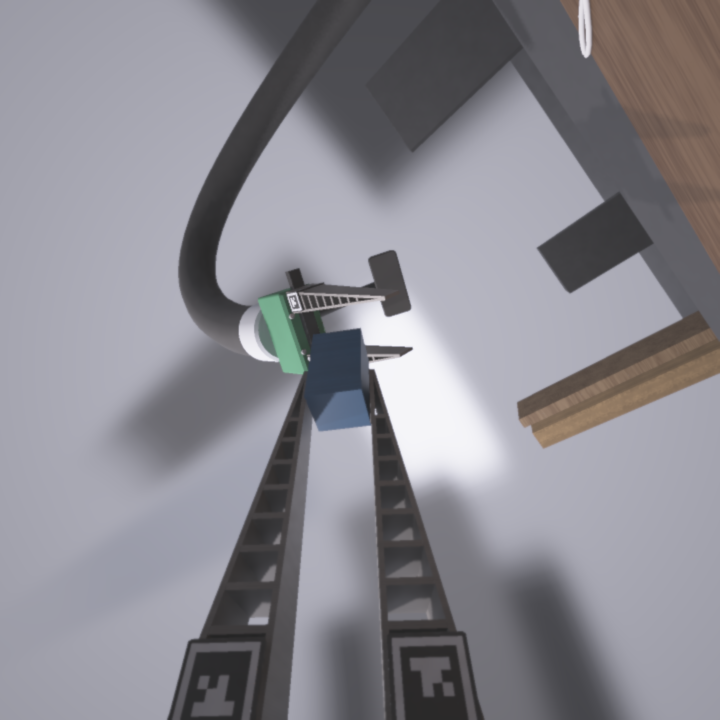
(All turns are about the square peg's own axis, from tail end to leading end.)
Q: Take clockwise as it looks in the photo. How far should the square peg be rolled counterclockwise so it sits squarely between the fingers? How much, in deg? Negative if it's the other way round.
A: -8

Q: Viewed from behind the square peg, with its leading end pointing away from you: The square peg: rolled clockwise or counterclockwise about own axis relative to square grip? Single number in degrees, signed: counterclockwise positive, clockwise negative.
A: 8

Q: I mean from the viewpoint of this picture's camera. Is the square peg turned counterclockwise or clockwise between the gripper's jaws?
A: counterclockwise

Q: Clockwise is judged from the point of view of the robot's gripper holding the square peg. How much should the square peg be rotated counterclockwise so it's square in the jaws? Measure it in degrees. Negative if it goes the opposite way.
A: -8
